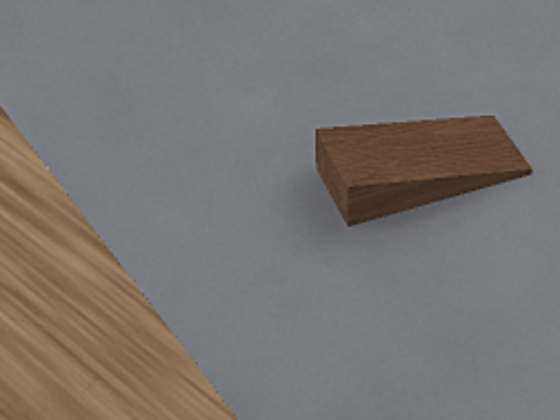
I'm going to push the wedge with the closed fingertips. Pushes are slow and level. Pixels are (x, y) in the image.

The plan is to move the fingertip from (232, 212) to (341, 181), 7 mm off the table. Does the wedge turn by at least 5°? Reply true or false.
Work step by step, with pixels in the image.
In the image, it goes mostly right.
The center of mass is at (401, 164).
The push's line passes through the center of mass.
Pushing right, through the center of mass, slides it with almost no turn.
Answer: false
